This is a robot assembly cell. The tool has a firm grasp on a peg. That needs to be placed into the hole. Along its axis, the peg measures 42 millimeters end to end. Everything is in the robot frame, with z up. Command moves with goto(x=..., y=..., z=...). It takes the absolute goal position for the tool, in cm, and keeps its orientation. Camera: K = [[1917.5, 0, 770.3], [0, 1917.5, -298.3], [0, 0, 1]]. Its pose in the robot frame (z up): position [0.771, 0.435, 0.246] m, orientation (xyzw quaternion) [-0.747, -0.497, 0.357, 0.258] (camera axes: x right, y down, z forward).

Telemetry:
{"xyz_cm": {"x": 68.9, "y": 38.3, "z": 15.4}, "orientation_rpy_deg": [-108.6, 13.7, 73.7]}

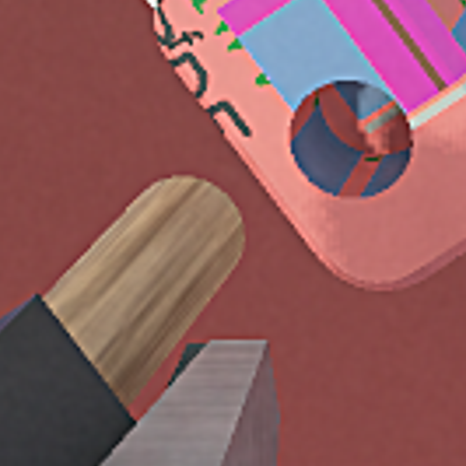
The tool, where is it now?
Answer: {"x": 68.9, "y": 38.3, "z": 15.4}
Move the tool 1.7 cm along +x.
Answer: goto(x=70.6, y=38.3, z=15.4)
